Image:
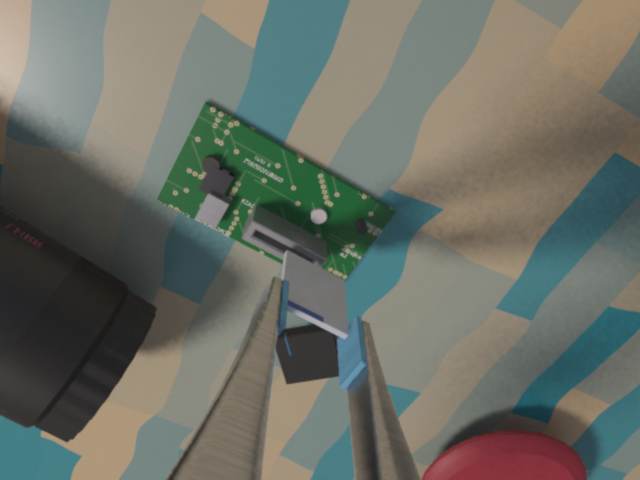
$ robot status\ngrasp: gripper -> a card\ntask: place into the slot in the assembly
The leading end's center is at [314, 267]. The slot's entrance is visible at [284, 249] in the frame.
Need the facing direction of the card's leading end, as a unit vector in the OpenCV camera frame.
[0.01, -0.48, 0.88]

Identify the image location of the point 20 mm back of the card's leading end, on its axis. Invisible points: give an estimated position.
[314, 298]

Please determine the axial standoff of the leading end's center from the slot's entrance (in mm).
2.4

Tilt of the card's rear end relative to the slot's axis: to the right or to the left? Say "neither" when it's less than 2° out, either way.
neither

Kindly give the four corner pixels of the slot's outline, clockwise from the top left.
[256, 230], [316, 262], [312, 267], [252, 236]

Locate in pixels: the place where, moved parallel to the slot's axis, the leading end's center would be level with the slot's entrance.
[314, 263]

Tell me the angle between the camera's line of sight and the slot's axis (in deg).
29

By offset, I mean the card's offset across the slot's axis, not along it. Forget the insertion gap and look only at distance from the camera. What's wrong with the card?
Too far from the camera.

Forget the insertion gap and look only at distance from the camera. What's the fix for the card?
Move it toward the camera.

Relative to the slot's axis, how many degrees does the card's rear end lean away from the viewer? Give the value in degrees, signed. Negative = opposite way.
0

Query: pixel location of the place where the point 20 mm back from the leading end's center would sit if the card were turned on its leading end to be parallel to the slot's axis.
[315, 299]

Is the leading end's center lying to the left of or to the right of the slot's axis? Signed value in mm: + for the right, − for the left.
+11.0

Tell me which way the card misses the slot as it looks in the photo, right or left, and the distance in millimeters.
Right, 11.0 millimeters
